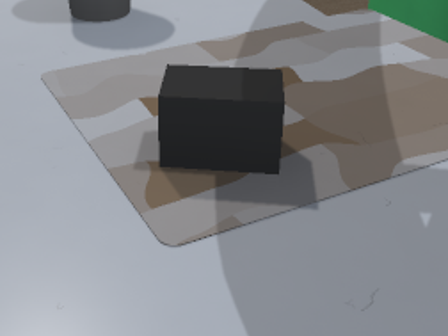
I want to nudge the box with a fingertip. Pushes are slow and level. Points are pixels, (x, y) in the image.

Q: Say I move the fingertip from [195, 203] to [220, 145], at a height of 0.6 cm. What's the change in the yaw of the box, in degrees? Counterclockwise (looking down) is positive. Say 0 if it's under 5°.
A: 0

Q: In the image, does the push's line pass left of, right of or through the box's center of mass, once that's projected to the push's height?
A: Through it
